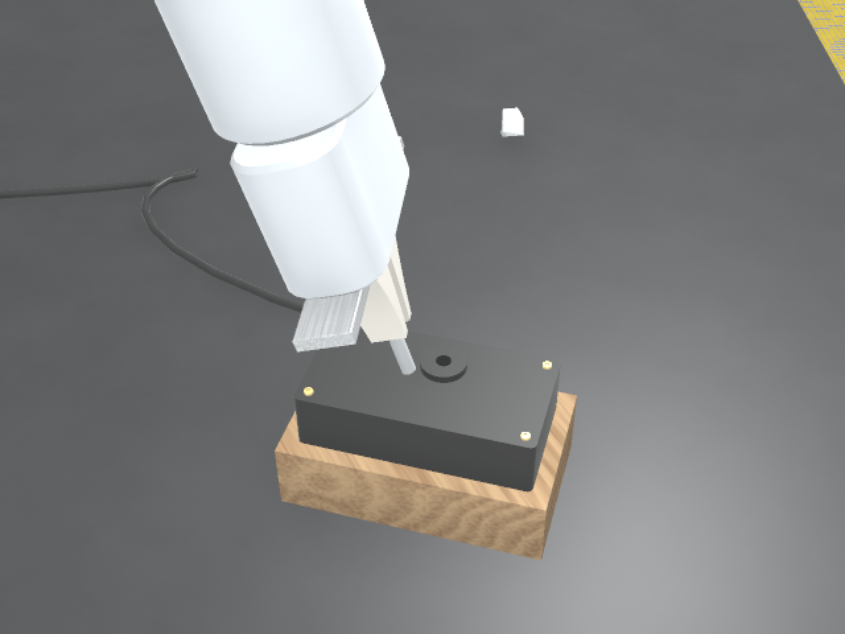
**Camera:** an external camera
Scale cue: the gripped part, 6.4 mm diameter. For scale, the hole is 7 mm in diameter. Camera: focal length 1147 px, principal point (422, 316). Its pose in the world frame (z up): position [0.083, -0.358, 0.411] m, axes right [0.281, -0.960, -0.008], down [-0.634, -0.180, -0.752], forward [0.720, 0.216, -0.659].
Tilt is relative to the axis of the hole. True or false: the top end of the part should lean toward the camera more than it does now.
True
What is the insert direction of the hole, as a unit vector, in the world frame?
[0.00, 0.00, -1.00]
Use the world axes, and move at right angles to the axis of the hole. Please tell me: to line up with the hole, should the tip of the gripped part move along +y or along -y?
-y
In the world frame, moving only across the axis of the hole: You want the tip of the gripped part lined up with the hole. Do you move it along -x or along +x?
+x
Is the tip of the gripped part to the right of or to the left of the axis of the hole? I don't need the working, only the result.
left
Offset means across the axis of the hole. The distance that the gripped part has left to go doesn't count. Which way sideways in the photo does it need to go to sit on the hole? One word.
right
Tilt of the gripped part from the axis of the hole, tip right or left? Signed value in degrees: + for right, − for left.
17
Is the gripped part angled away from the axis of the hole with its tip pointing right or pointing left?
right
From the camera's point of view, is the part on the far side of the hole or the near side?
The near side
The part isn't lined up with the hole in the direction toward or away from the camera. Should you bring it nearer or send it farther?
Farther
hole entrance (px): (443, 360)
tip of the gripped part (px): (408, 369)
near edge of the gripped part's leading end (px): (408, 374)
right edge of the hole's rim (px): (451, 360)
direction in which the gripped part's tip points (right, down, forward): [0.30, 0.78, 0.55]
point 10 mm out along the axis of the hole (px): (443, 343)
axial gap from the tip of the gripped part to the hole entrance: 2.6 mm
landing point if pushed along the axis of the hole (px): (409, 374)
